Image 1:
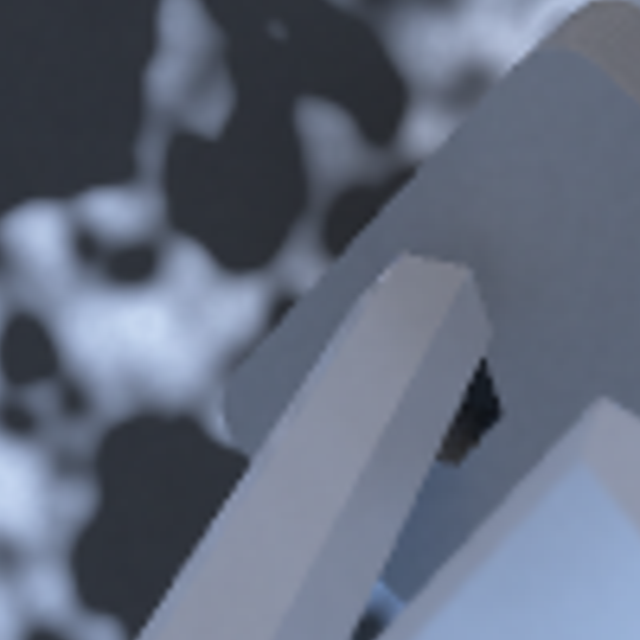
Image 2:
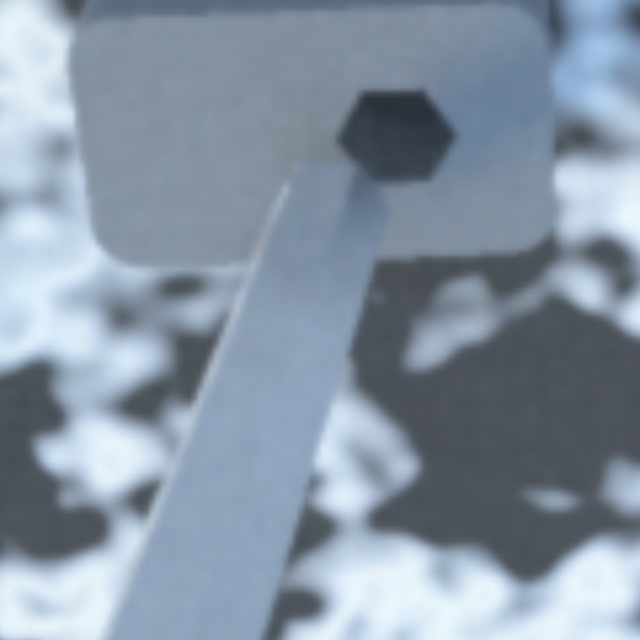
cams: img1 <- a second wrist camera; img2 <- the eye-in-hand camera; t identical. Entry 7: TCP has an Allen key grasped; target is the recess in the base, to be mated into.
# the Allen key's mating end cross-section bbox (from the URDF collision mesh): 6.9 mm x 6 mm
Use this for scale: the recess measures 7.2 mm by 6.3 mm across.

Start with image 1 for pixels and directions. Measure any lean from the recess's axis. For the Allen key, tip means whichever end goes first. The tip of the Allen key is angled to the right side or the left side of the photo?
It is angled to the left side.
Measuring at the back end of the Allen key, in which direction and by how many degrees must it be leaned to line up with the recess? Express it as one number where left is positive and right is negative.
+6°
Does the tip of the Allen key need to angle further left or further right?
Further right
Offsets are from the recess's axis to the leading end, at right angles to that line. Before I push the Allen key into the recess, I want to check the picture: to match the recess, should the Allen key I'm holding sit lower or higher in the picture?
lower
